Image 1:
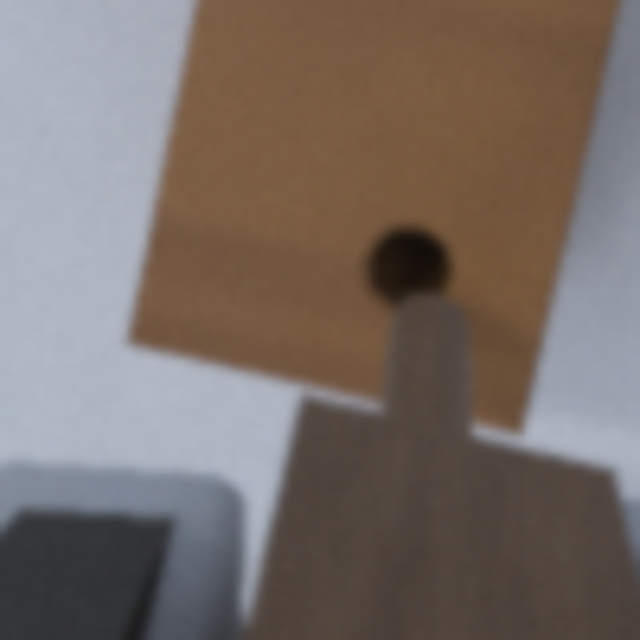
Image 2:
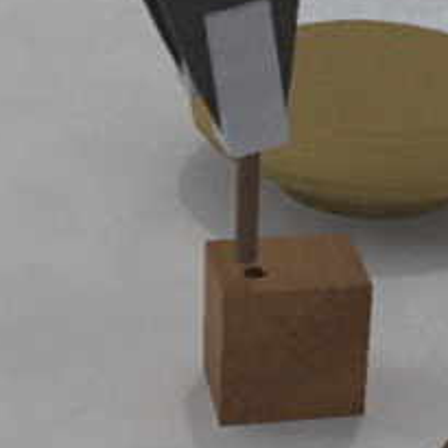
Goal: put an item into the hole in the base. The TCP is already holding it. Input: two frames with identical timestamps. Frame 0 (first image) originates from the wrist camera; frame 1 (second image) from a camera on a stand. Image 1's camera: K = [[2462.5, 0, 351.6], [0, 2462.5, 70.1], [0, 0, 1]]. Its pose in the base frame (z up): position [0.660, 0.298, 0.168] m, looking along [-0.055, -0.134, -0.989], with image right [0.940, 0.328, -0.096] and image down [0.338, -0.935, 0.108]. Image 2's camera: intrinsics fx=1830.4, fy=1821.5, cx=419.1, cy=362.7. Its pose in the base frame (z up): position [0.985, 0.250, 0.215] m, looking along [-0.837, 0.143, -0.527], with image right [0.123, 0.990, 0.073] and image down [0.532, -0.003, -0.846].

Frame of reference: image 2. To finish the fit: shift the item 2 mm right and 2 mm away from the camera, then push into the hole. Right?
Not yet. Swing the item's tail end 4 degrees away from the camera, pivoting on its tip. Then make that move, and guide it straight in.
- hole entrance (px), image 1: (409, 269)
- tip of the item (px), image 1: (429, 333)
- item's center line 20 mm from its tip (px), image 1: (425, 437)
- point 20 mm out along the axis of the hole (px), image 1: (379, 347)
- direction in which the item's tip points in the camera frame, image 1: [0.04, -0.13, 0.99]
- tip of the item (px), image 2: (246, 258)
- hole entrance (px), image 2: (255, 271)
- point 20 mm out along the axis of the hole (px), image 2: (257, 183)
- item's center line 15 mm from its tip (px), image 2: (247, 193)
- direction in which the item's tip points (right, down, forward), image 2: [-0.08, 0.81, 0.58]
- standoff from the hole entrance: 4 mm
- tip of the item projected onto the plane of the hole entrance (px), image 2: (245, 277)
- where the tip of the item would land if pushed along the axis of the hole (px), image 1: (434, 316)
